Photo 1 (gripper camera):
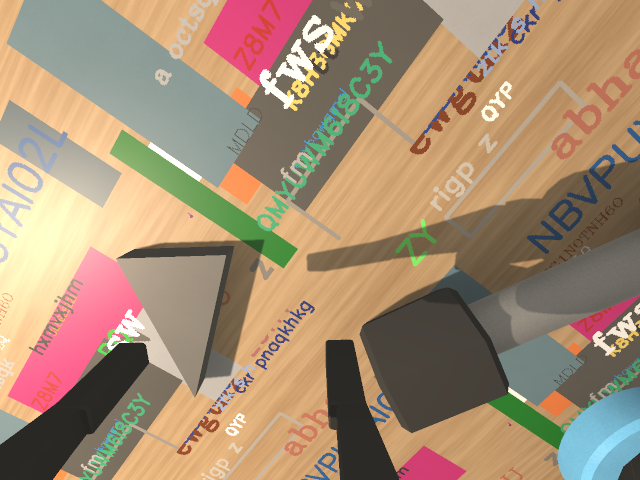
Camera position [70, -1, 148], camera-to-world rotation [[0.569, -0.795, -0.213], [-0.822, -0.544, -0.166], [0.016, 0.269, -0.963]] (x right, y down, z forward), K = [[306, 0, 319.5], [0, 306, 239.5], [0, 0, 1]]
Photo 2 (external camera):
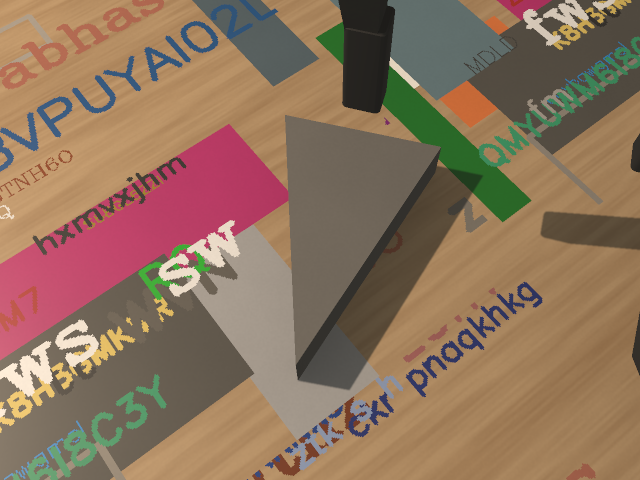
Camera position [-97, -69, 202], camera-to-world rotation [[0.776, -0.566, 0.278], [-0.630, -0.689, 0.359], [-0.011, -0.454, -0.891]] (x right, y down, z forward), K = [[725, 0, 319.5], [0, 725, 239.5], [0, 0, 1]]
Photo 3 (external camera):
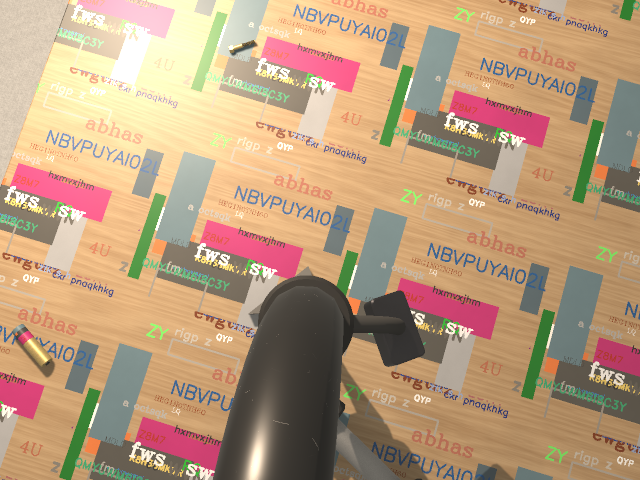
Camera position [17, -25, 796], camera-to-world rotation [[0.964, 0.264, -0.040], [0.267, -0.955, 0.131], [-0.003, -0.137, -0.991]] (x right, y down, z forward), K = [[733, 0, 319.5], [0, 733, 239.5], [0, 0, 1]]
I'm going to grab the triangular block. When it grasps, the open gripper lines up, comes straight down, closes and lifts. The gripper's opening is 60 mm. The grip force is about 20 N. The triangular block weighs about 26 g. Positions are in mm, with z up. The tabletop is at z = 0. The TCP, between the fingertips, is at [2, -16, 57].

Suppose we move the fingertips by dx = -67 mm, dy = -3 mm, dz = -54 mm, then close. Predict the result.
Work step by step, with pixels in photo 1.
Open fingertips: [149, 380] and [257, 378]
Their height above the table: 3 mm
Way in: clear.
The fingers overlap it by 12 mm from their tips.
Width at the pads: 2 mm
Once gripped, the pads press on it about 20° from head-on.
Weight: about 26 g
Center of mass: [186, 301], 50 mm horizontally from the middle of where it's gripped
The pads can hold that.
Answer: It's held firmly, and lifts cleanly.

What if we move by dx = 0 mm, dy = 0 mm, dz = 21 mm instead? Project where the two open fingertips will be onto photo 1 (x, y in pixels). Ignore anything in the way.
[106, 402] and [327, 398]

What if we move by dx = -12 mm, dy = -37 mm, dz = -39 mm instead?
[249, 356] and [370, 354]

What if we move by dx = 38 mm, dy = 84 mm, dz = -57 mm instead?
[81, 121] and [216, 120]
